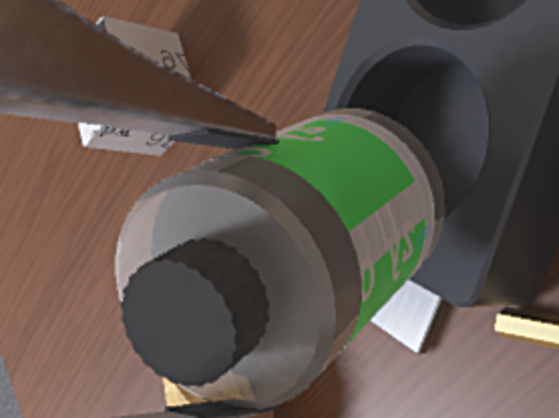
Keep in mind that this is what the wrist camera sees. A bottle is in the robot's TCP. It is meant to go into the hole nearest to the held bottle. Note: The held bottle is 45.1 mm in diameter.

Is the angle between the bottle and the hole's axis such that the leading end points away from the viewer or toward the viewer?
away
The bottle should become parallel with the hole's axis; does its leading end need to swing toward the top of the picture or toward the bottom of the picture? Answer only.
down
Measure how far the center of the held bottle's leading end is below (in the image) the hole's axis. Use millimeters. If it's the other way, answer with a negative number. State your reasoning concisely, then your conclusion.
Leading end at (358, 198), hole at (404, 135)
Gap along the axis ≈ 24.2 mm
Pushed straight in, it lands at (418, 204)
Its miss has a component of 66.2 px toward the bottom of the picture
Scale that way ≈ 3.71 px/mm
Offset = 66.2 / 3.71 = 17.8 mm
=> +17.8
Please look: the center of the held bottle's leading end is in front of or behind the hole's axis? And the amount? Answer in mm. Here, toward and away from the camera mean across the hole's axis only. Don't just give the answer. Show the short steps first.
Leading end at (358, 198), hole at (404, 135)
Gap along the axis ≈ 24.2 mm
Pushed straight in, it lands at (418, 204)
Its miss has a component of 24.7 px toward the viewer
Scale that way ≈ 2.92 px/mm
Offset = 24.7 / 2.92 = 8.5 mm
=> in front, 8.5 mm
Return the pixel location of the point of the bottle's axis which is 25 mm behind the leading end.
(317, 226)
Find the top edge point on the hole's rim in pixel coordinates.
(420, 43)
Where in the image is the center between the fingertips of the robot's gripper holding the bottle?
(255, 274)
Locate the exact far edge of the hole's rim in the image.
(336, 126)
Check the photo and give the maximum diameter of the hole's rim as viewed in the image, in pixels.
188 px
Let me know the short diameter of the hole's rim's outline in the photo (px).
147 px
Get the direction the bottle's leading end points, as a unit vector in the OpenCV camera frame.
[0.33, -0.32, 0.89]
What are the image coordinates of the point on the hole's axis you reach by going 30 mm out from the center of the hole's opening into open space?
(329, 119)
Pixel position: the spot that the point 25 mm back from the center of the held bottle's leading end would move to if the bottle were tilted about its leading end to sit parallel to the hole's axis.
(285, 189)
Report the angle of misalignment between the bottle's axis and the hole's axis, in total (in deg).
27°
